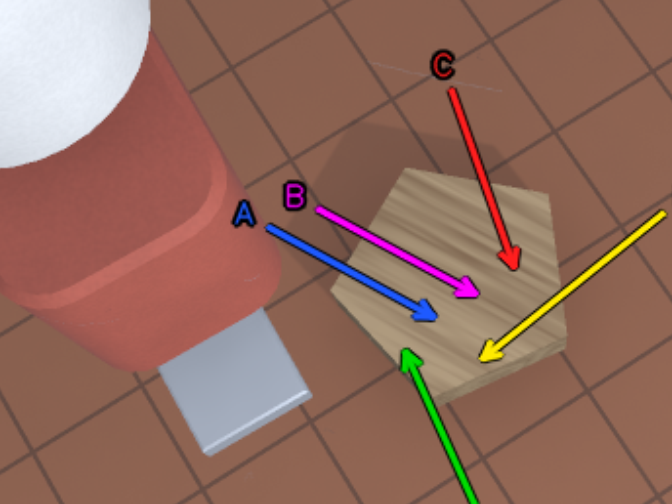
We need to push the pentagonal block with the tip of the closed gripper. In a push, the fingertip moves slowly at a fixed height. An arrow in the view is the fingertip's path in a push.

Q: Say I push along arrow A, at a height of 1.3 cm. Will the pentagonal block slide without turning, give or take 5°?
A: No.
